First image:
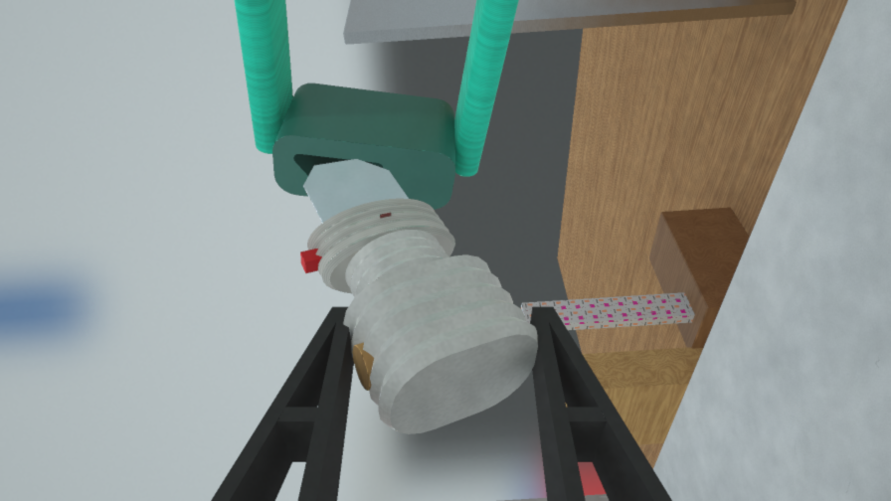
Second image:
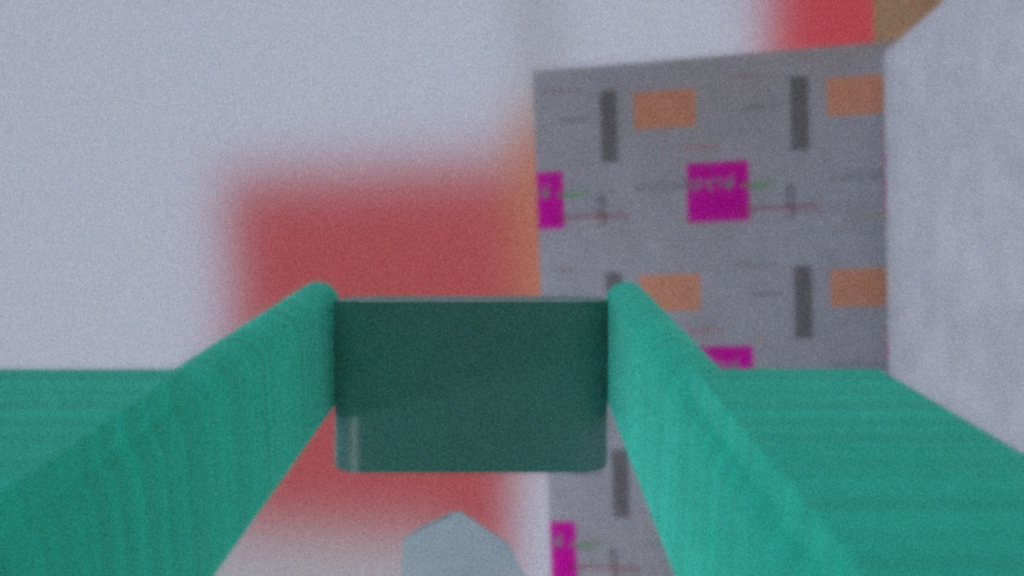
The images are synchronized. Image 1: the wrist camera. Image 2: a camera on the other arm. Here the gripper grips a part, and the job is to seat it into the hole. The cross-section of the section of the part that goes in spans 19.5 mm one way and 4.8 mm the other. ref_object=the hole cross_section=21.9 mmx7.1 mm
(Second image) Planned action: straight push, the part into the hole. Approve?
No. Tilt the part's back end 26.3 degrees left and 4.1 degrees away from the camera, pivoting on its tip. Move the part 7.0 mm away from the camera. Then push it straight in.
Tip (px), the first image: (335, 166)
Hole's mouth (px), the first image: (338, 170)
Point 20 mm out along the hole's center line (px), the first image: (326, 221)
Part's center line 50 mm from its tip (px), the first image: (429, 322)
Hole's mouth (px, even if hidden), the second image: (434, 458)
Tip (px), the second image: (433, 523)
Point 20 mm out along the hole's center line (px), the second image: (434, 575)
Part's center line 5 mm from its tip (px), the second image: (447, 550)
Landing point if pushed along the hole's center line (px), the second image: (432, 470)
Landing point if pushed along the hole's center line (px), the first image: (341, 146)
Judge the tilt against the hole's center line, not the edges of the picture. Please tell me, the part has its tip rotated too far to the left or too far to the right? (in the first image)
Too far to the left.
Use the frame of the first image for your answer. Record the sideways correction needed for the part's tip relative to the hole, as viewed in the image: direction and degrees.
Right, 25.9°
